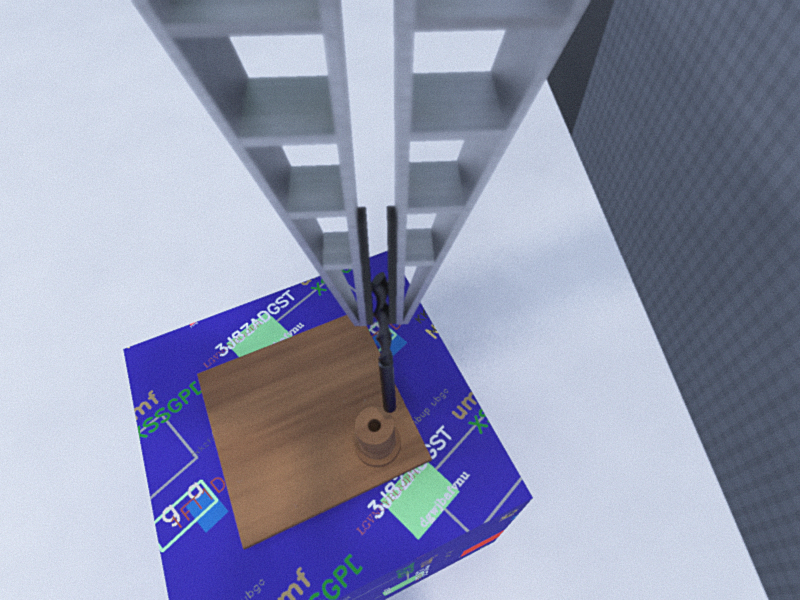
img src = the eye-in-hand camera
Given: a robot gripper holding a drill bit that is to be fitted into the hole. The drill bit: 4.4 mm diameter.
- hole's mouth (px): (374, 425)
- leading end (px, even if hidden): (389, 407)
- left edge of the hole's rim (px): (367, 426)
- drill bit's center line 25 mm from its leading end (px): (386, 371)
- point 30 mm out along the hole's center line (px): (367, 390)
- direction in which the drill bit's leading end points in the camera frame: [0.02, 0.61, 0.79]
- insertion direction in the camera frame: [0.02, 0.54, 0.84]
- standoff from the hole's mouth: 7 mm
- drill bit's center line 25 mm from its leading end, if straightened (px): (386, 376)
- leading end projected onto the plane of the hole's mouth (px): (390, 415)
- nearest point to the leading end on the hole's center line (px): (372, 417)

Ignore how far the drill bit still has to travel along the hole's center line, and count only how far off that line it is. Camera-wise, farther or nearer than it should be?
Farther

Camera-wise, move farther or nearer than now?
Nearer

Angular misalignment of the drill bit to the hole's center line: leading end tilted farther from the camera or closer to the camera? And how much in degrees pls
4° closer
